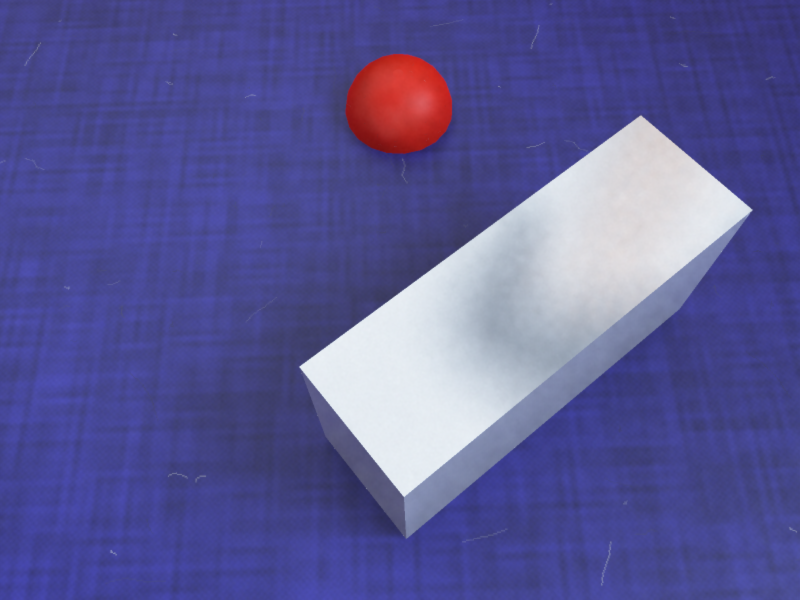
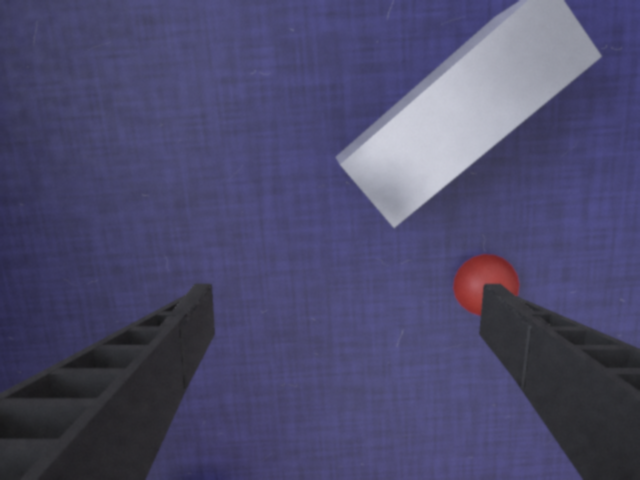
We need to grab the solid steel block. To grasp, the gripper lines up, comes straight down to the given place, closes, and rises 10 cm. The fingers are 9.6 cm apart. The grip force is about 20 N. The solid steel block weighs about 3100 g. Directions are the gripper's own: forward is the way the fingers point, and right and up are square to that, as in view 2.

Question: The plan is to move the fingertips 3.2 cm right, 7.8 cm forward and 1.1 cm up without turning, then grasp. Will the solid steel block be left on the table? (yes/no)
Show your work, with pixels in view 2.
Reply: Open fingertips: (309, 233) and (492, 233)
Their height above the table: 7.5 cm
Way in: clear.
Between the pads: nothing. They close 0.5 cm short of it.
Answer: yes

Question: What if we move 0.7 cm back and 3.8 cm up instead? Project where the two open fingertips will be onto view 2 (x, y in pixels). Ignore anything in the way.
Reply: (203, 208) and (497, 208)

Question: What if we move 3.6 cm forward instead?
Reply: (232, 278) and (452, 278)

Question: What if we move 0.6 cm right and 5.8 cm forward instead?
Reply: (252, 263) and (451, 263)
